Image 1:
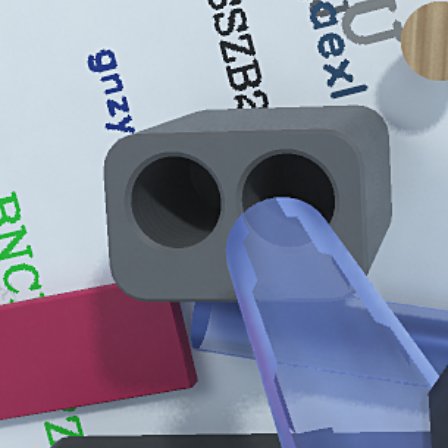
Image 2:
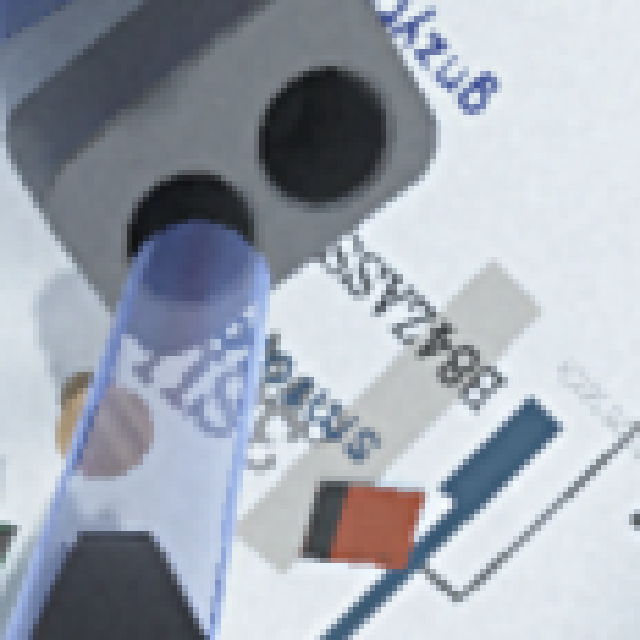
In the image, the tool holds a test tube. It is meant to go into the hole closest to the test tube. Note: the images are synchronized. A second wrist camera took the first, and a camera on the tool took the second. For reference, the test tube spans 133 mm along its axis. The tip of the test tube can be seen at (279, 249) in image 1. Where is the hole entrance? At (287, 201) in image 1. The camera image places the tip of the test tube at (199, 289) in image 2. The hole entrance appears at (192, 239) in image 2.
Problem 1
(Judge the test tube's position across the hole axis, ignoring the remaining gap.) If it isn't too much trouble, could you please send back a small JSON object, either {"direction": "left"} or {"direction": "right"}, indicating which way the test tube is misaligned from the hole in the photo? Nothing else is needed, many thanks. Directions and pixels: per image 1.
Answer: {"direction": "right"}
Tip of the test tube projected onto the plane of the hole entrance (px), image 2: (157, 239)
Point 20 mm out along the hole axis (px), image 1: (272, 215)
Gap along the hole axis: 39.0 mm
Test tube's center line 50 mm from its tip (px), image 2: (168, 417)
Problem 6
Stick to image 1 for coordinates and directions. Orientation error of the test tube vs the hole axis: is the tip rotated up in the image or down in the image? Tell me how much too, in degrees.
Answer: Up, 3 deg
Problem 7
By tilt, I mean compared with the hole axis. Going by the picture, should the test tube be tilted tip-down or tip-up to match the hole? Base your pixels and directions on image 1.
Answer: tip-down
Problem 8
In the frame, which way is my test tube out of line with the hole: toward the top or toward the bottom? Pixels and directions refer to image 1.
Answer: bottom
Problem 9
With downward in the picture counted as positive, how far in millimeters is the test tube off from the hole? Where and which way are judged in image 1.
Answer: +4.2 mm
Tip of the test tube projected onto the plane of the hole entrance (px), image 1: (307, 216)
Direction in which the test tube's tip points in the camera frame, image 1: [-0.20, -0.15, 0.97]
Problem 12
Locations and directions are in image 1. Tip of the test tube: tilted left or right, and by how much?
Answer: Left by 20°
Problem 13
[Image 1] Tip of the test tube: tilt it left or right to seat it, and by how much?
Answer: Right by 20°
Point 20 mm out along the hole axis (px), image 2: (214, 263)
